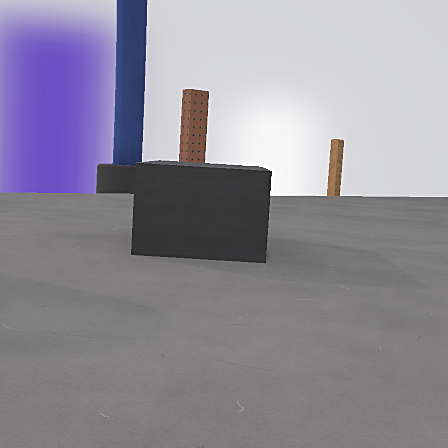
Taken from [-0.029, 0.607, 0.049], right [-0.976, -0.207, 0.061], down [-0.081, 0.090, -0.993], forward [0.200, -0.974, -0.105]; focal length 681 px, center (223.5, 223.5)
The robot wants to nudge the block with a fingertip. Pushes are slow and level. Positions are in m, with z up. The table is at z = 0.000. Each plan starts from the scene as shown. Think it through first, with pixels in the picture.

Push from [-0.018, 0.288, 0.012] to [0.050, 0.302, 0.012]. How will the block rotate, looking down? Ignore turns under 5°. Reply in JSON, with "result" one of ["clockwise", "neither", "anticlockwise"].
Center of mass: [205, 204]
Path: [339, 239] to [188, 230]
Looking along the push, its line passes 0.040 m left of the center of mass.
Pushing on the left turns it clockwise.
Answer: {"result": "clockwise"}

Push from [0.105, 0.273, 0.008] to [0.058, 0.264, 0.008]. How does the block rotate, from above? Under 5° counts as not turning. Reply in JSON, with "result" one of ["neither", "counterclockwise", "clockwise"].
Center of mass: [205, 204]
Path: [102, 222] to [192, 228]
Looking along the push, its line passes 0.001 m right of the center of mass.
That leaves almost no lever to turn it.
Answer: {"result": "neither"}

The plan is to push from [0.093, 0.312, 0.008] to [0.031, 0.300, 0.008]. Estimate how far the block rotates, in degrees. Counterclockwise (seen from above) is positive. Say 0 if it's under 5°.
Center of mass: [205, 204]
Path: [92, 233] to [229, 241]
Looking along the push, its line passes 0.042 m right of the center of mass.
Pushing on the right turns it counterclockwise.
Answer: 40

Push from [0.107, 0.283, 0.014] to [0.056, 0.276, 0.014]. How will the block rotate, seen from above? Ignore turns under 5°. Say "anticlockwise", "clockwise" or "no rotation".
Center of mass: [205, 204]
Path: [90, 211] to [192, 218]
Looking along the push, its line passes 0.014 m right of the center of mass.
Pushing on the right turns it counterclockwise.
Answer: anticlockwise

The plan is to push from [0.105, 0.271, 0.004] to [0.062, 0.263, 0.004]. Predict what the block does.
Center of mass: [205, 204]
Path: [102, 229] to [185, 234]
Looking along the push, its line passes 0.001 m left of the center of mass.
That leaves almost no lever to turn it.
Answer: It slides along with almost no turn.
